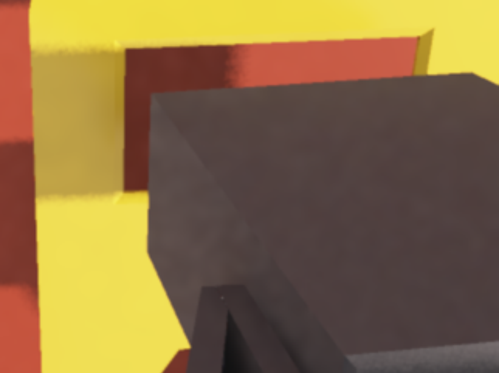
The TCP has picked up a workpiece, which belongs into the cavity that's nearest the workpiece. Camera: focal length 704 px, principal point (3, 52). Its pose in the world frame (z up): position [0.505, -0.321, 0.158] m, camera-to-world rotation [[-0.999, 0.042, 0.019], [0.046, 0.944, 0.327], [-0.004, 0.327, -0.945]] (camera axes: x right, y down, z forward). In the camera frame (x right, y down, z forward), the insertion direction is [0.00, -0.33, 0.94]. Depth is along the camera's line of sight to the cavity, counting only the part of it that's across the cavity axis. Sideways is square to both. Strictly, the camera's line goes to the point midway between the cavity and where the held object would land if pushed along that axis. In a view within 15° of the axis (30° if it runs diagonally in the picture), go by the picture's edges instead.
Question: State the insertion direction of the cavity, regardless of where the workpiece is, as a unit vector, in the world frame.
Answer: [0.00, 0.00, -1.00]
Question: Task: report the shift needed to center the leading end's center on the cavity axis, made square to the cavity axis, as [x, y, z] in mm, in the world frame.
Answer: [0.0, 0.0, 0.0]
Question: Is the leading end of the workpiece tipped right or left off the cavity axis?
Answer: left
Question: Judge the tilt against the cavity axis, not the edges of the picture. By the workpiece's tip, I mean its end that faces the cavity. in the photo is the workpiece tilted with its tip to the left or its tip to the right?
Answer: left
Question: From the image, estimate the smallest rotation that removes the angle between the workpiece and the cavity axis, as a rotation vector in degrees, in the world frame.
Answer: [0, 5, 0]
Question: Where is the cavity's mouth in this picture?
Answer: (267, 119)
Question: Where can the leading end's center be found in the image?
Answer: (302, 162)
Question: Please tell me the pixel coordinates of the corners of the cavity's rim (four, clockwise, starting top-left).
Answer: (125, 49), (422, 37), (399, 185), (123, 195)
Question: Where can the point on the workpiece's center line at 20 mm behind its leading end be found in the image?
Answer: (367, 224)
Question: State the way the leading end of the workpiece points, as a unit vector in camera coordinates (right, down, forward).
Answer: [-0.08, -0.32, 0.94]
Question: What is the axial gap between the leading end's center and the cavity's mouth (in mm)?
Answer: 17.8 mm
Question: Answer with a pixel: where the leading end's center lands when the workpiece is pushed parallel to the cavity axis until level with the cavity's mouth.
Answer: (267, 119)
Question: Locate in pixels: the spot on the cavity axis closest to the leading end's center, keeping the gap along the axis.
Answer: (302, 161)
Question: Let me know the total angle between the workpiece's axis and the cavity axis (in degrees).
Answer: 5°
